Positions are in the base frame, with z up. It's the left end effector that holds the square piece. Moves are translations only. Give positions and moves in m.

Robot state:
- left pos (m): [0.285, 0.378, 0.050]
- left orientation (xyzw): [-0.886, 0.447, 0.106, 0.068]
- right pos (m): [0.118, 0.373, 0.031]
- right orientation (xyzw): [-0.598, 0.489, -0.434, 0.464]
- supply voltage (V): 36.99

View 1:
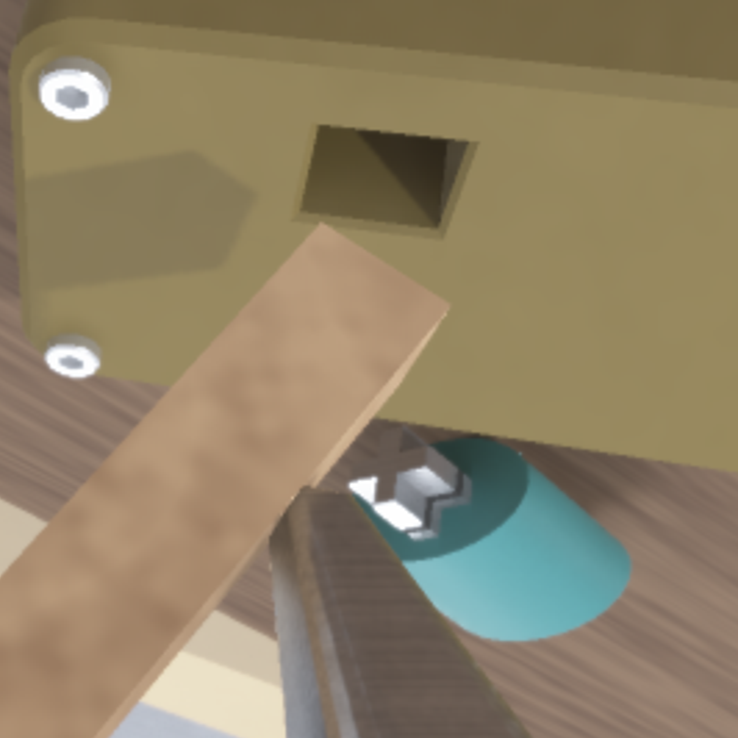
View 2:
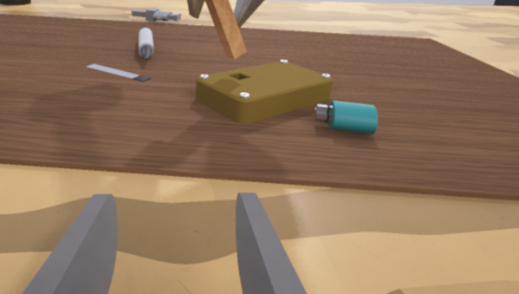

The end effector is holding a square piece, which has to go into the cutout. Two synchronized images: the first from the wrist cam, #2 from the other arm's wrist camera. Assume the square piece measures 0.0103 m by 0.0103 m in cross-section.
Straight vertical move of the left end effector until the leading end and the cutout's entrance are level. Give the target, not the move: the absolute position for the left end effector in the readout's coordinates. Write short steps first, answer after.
Now at [0.285, 0.378, 0.050]
Move by [0.000, 0.000, -0.014]
x: 0.285 + 0.000 = 0.285
y: 0.378 + 0.000 = 0.378
z: 0.050 - 0.014 = 0.036
Final answer: [0.285, 0.378, 0.036]
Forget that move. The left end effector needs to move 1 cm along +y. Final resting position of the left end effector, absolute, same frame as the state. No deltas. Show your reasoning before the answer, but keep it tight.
Now at [0.285, 0.378, 0.050]
Move by [0.000, 0.010, 0.000]
x: 0.285 + 0.000 = 0.285
y: 0.378 + 0.010 = 0.388
z: 0.050 + 0.000 = 0.050
Final answer: [0.285, 0.388, 0.050]
